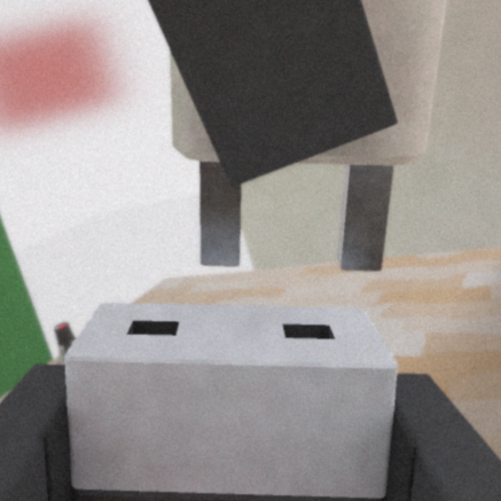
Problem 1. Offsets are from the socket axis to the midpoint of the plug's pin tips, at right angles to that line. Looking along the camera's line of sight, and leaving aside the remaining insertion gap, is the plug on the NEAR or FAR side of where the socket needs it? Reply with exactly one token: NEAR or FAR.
FAR
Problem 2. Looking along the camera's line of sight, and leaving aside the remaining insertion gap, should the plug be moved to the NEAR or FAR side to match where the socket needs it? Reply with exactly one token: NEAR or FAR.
NEAR
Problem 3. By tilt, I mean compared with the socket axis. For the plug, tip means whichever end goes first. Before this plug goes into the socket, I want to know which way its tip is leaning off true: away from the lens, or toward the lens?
Away from the lens
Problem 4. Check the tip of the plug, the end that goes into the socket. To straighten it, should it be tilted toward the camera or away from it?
Toward the camera
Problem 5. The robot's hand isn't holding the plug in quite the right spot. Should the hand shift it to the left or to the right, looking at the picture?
It should shift it to the left.
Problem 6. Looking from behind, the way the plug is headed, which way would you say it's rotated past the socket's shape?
Clockwise.
